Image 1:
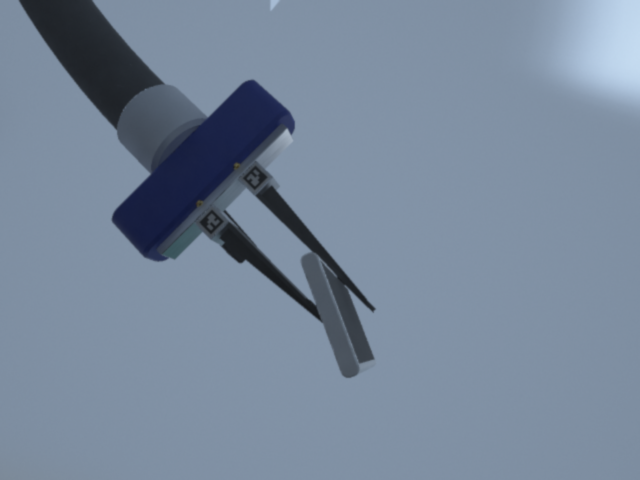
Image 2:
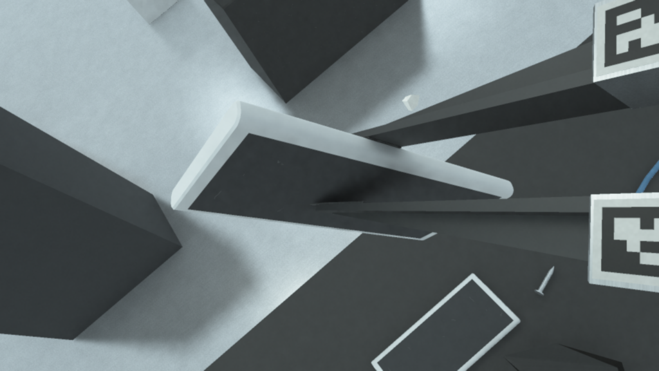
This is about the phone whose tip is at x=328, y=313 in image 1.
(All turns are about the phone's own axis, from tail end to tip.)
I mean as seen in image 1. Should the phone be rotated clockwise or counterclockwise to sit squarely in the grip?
counterclockwise
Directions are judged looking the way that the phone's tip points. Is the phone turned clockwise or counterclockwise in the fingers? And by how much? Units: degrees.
counterclockwise, 24°
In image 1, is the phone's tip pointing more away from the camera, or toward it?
toward
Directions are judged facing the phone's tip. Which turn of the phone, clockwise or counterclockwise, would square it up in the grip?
counterclockwise
